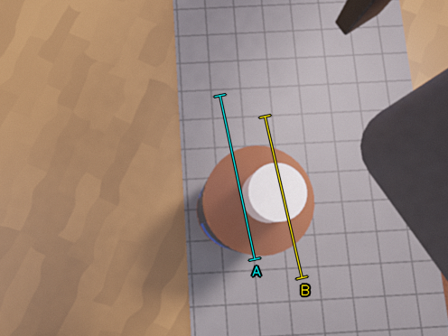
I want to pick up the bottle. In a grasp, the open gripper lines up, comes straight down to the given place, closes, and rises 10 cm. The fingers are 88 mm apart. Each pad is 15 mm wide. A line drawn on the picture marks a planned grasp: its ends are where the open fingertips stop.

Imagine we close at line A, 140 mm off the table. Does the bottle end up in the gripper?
No
